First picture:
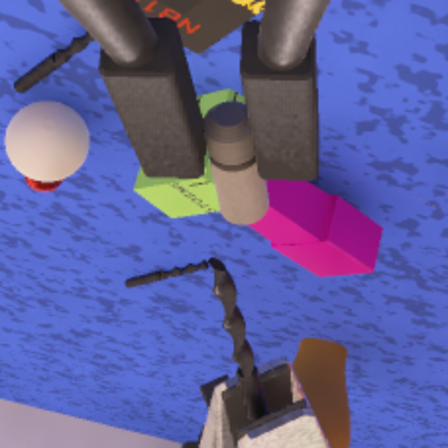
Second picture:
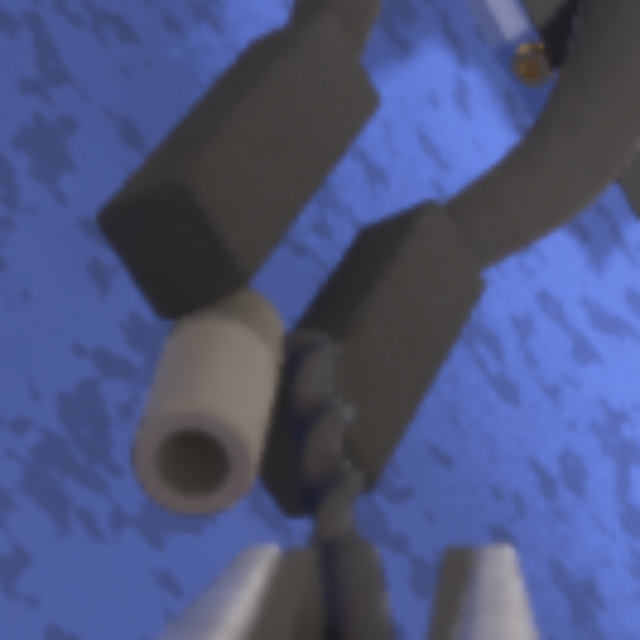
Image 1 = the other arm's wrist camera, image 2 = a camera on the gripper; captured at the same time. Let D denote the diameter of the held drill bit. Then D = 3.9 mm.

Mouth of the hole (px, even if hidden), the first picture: (244, 206)
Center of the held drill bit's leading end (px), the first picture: (217, 264)
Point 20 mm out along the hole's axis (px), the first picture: (255, 268)
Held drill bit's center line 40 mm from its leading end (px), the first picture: (253, 396)
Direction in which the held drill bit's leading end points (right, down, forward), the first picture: [-0.06, -0.69, -0.72]
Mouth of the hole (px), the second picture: (193, 463)
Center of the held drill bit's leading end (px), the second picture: (310, 344)
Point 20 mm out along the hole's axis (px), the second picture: (153, 607)
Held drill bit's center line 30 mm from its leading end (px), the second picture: (344, 555)
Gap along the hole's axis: 0.04 cm
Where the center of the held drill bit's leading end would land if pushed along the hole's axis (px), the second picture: (311, 342)
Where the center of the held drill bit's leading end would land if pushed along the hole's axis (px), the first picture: (216, 263)
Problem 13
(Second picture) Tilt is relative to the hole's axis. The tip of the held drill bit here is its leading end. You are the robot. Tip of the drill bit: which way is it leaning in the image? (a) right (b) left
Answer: b
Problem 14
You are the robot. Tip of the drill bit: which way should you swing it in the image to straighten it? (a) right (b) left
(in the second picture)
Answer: a
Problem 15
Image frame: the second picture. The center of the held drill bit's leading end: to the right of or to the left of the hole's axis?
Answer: Right
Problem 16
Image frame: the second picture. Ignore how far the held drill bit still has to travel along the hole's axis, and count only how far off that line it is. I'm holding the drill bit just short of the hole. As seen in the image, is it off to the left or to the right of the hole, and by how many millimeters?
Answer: To the right, 5.5 mm
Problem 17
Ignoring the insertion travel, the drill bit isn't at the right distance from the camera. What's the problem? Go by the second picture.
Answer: It's too close to the camera.
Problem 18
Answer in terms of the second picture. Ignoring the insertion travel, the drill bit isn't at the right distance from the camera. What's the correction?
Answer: Move it farther from the camera.
